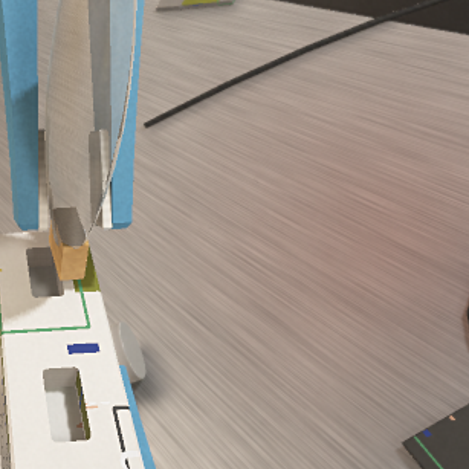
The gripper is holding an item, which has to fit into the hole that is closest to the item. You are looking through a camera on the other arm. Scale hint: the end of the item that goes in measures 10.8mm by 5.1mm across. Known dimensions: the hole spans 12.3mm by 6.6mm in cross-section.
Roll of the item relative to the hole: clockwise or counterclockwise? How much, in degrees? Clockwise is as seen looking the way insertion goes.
3° counterclockwise
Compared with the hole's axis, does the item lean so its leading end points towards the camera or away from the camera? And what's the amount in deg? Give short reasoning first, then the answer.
If it were straight, the item would be seen about 39° from end-on
It's seen about 44° from end-on
Its rear end leans 44 - 39 = 5° away from the camera, so its leading end points towards the camera
So: 5° towards
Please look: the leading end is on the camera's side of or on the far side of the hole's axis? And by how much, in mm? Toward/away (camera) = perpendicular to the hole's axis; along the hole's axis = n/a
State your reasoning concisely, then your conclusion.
Leading end at (65,260), hole at (44,271)
Gap along the axis ≈ 2.0 mm
Pushed straight in, it lands at (65,266)
Its miss has a component of 7.2 px away from the camera
Scale that way ≈ 3.97 px/mm
Offset = 7.2 / 3.97 = 1.8 mm
So: 1.8 mm to the far side
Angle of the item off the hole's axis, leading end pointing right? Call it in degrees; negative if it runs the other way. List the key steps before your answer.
Leading end at (65,260)
50 mm back along its center line: (92,41)
If it were straight, that would be at (87,54)
The difference has a component of 4.7 px right
At about 6.26 px/mm, that's 4.7 / 6.26 = 0.8 mm
Its rear end leans asin(0.8 / 50) = 1° that way, so its leading end points left
So: -1
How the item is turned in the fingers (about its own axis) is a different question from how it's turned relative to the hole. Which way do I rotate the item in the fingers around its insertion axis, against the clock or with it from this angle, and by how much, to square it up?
With the clock, 4°
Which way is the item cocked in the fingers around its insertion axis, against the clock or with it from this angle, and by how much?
Against the clock, 4°
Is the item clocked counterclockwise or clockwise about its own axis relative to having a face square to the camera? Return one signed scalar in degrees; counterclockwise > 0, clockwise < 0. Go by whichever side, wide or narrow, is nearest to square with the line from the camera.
18
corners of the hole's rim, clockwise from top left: (25,248), (55,246), (65,295), (32,297)
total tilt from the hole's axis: 5°
